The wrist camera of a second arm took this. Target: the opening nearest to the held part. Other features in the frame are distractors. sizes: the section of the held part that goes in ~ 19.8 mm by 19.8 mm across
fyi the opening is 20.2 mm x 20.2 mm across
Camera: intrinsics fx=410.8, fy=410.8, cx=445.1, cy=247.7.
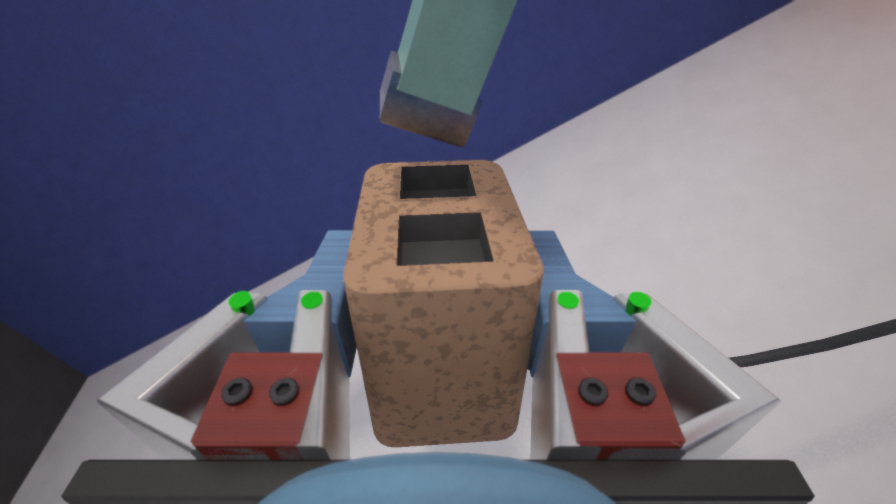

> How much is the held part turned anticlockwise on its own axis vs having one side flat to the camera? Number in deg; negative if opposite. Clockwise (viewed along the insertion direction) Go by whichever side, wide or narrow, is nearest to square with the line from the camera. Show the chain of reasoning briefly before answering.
Across its tip, its midline runs from (380, 108) to (455, 132)
Square to the camera, that would run from (381, 106) to (455, 135)
So it's rolled about 10° anticlockwise
Answer: +10
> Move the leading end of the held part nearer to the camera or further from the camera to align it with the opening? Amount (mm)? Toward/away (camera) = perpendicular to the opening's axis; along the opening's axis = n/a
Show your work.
Tip at (419, 121), opening at (436, 180)
Gap along the axis ≈ 19.5 mm
Pushed straight in, it lands at (422, 193)
Its miss has a component of 12.6 px nearer to the camera
Scale that way ≈ 1.67 px/mm
Offset = 12.6 / 1.67 = 7.5 mm
Answer: 7.5 mm further
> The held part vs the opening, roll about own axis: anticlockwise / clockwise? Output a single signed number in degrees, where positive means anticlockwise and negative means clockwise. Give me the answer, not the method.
+4
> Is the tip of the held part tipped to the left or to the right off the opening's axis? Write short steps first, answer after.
Tip at (419, 121)
20 mm back along its center line: (448, 33)
If it were straight, that would be at (414, 27)
The difference has a component of 33.5 px to the right
At about 4.7 px/mm, that's 33.5 / 4.7 = 7.1 mm
Its back end leans asin(7.1 / 20) = 21° that way, so its tip points to the left
Answer: left
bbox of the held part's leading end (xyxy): [380, 96, 461, 147]
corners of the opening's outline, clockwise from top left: (401, 166), (468, 164), (476, 196), (399, 199)
